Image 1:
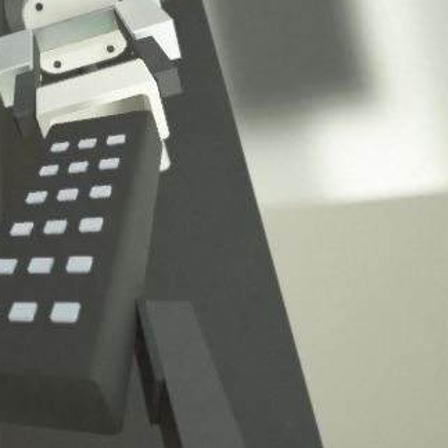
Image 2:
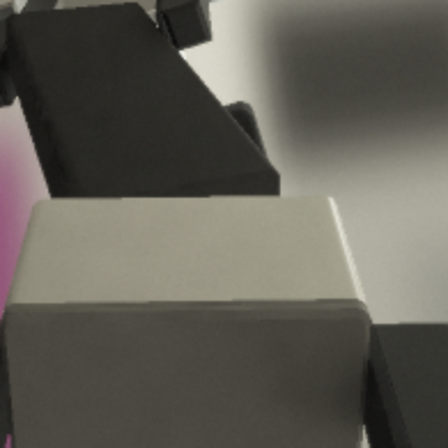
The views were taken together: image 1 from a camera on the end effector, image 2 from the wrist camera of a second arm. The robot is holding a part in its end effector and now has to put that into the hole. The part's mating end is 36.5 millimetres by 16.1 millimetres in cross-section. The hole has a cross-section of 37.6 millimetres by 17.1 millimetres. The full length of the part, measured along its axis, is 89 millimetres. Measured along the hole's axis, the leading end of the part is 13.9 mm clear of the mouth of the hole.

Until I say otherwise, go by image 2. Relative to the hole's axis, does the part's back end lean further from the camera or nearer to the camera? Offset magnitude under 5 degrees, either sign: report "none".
none

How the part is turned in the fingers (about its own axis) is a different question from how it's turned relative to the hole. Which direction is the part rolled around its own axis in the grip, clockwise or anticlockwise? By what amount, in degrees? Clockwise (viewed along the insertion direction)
21 degrees anticlockwise

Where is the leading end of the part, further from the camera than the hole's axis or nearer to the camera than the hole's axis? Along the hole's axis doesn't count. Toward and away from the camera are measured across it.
Further

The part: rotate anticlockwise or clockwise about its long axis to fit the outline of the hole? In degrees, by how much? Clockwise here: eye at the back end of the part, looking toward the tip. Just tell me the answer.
2 degrees clockwise

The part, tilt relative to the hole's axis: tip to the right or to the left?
Right
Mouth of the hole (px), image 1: (103, 125)
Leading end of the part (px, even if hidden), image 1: (105, 136)
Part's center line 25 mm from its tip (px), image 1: (89, 182)
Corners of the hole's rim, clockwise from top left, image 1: (47, 119), (147, 91), (158, 131), (60, 158)
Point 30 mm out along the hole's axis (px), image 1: (116, 171)
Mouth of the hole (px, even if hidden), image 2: (184, 265)
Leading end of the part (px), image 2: (183, 228)
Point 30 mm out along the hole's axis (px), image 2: (183, 157)
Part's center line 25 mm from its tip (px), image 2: (141, 154)
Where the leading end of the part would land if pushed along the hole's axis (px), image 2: (183, 285)
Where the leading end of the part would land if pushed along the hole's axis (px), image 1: (100, 117)
